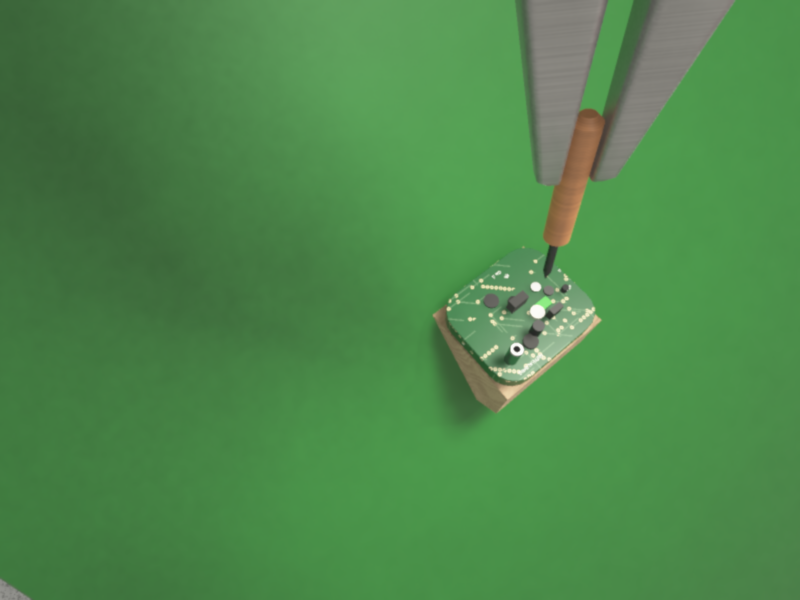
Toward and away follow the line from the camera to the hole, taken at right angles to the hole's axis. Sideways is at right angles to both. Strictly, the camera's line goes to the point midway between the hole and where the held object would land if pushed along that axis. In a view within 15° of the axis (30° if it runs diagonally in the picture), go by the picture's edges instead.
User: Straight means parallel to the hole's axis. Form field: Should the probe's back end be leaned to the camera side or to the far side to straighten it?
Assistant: The back end should be leaned 7° to the camera side.
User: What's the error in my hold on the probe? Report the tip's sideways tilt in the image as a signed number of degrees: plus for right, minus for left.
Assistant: 9°
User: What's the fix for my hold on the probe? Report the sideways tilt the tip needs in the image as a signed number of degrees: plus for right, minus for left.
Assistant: -9°
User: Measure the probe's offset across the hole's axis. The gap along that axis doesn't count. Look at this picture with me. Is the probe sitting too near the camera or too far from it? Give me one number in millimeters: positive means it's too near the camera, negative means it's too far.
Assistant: -9.2 mm
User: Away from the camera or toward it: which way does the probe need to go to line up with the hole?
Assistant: toward
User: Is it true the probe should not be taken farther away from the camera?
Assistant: Yes
